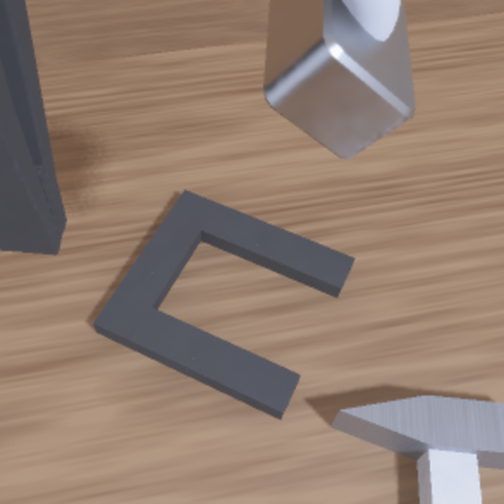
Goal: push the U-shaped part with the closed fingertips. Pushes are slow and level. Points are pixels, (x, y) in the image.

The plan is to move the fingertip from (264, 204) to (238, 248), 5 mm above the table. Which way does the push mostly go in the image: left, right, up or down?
down

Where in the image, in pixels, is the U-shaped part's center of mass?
(213, 288)

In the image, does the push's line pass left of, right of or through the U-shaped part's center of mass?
Through it

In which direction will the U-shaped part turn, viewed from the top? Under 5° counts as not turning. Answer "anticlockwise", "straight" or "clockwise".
straight
